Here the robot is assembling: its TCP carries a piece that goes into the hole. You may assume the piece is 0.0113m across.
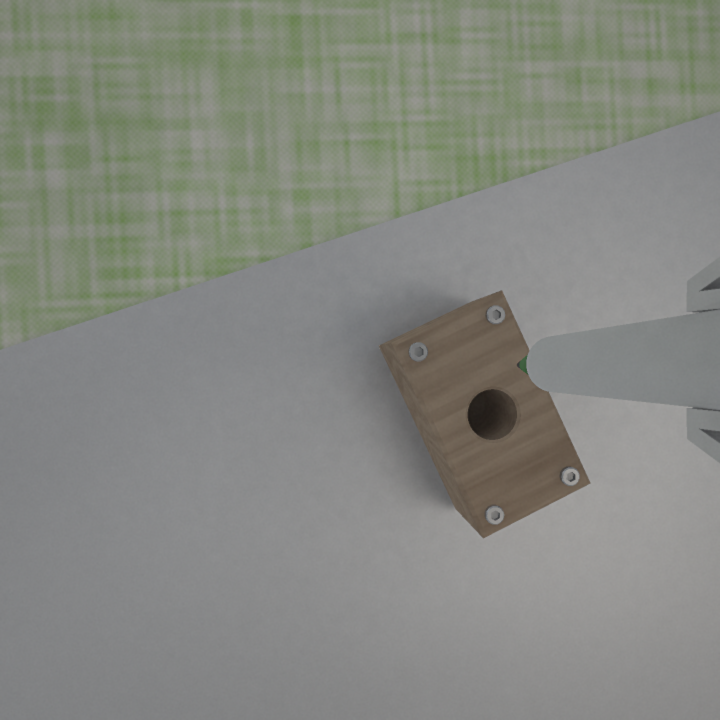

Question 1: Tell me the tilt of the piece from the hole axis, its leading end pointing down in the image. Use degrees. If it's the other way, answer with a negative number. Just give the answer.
1
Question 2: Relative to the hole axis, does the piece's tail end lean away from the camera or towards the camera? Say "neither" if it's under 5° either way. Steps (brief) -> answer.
Leading end at (518, 365)
50 mm back along its center line: (632, 362)
If it were straight, that would be at (648, 368)
The difference has a component of 15.9 px towards the camera
At about 6.53 px/mm, that's 15.9 / 6.53 = 2.4 mm
Its tail end leans asin(2.4 / 50) = 3° that way, so its leading end points away from the camera
Answer: neither
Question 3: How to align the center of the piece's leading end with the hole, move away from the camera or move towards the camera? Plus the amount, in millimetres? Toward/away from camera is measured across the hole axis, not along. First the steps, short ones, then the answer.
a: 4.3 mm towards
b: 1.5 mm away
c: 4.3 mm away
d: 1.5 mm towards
Leading end at (518, 365), hole at (493, 414)
Gap along the axis ≈ 24.2 mm
Pushed straight in, it lands at (486, 364)
Its miss has a component of 14.8 px towards the camera
Scale that way ≈ 3.44 px/mm
Offset = 14.8 / 3.44 = 4.3 mm
Answer: c
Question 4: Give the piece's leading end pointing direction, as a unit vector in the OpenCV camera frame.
[-0.04, 0.02, 1.00]
